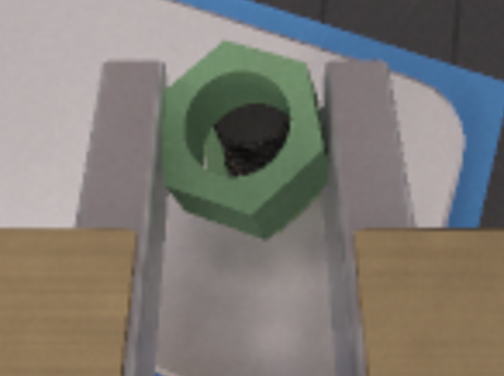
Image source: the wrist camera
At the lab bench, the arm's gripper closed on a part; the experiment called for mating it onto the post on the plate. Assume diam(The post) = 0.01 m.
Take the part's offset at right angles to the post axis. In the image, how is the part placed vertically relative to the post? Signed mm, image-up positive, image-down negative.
-6.1 mm
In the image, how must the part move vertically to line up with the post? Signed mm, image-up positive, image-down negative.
+6.1 mm
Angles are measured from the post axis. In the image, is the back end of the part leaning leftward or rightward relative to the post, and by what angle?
Leftward, 7.2°
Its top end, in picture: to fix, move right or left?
right
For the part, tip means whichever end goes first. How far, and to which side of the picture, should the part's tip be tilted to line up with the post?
7.2° to the left
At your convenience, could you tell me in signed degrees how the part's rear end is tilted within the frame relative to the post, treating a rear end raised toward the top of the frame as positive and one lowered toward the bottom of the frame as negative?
+8.7°
